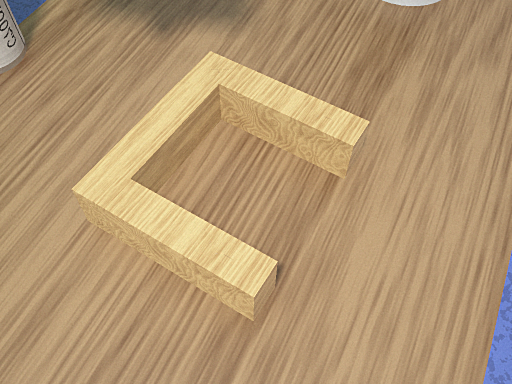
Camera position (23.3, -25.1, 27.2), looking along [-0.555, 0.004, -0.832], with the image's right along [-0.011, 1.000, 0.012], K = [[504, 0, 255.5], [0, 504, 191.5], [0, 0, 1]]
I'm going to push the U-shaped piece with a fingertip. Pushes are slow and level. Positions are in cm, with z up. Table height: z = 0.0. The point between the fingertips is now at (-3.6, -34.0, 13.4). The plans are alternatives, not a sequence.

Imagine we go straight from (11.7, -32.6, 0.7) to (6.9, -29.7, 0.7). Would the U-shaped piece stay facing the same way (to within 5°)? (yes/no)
yes

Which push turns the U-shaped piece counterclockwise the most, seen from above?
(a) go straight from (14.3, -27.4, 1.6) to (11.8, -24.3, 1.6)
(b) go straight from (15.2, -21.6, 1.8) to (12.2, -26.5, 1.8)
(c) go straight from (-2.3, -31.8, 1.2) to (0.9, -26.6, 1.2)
(a)

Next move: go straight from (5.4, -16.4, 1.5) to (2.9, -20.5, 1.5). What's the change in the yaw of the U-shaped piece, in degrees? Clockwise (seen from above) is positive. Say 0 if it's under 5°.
-10

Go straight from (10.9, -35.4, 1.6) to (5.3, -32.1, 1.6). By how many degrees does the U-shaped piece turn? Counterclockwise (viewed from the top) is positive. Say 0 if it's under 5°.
-10

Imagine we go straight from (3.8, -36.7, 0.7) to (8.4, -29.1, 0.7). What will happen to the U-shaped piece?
It slides, and turns counterclockwise by about 35° (seen from above).
